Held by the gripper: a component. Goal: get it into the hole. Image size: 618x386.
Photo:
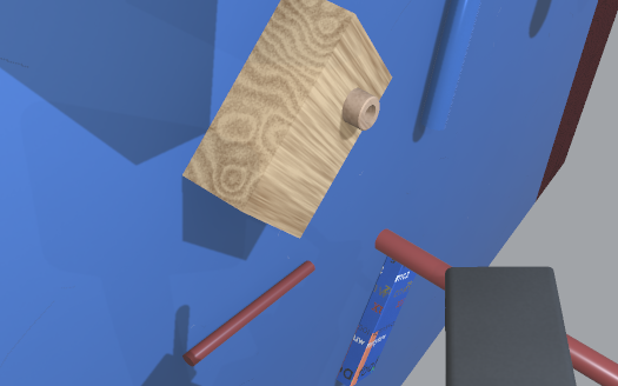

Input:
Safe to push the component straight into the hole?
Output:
No. Swing the component's tail end 5° further from the camera, pivoting on its tip. Move the component 27.5 mm toward the top of the picture and 35.7 mm further from the camera. Then push it straight in.
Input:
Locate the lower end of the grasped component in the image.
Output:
[382, 239]
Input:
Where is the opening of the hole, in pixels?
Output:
[370, 114]
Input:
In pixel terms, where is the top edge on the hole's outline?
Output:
[374, 105]
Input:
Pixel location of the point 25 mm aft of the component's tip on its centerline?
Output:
[468, 290]
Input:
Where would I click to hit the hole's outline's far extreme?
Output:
[373, 117]
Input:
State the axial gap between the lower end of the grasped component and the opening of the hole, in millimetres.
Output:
36.7
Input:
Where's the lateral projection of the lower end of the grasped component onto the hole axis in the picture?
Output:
[471, 166]
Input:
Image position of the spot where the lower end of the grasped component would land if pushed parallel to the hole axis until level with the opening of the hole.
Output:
[264, 171]
